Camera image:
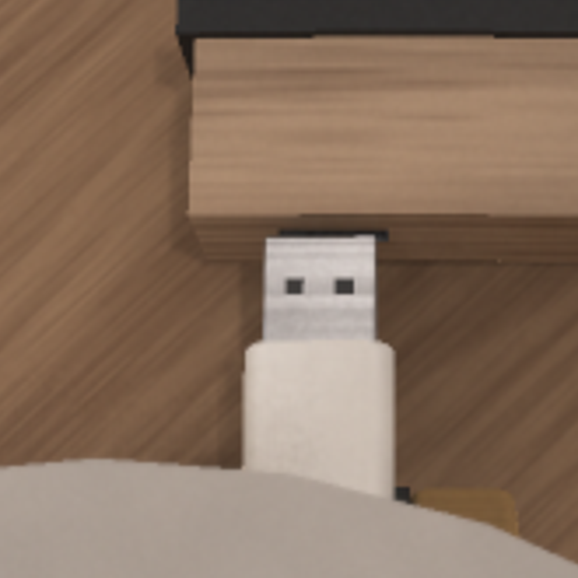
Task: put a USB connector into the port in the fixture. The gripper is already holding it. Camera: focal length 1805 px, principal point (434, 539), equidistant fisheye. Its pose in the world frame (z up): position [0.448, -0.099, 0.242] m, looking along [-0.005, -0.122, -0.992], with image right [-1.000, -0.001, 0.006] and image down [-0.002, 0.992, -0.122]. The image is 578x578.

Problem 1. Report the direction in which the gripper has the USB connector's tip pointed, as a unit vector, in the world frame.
[0.00, -1.00, 0.00]
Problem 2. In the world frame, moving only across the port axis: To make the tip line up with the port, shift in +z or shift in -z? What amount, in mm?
4.0 mm -z
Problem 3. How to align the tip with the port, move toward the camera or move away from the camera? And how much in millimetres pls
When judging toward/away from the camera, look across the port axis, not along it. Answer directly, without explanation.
4.0 mm away
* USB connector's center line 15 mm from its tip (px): (319, 375)
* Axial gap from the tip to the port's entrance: 1.9 mm
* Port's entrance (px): (333, 235)
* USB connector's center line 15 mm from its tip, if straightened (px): (319, 375)
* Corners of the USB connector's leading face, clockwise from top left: (264, 235), (375, 235), (377, 246), (268, 247)
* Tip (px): (321, 241)
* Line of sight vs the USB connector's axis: 73°
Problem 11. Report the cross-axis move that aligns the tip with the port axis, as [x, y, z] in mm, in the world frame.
[-1.1, 0.0, -4.0]
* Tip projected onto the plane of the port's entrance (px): (321, 225)
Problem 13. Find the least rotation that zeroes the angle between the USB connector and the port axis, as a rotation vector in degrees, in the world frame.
[0, 0, 0]
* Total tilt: 0°
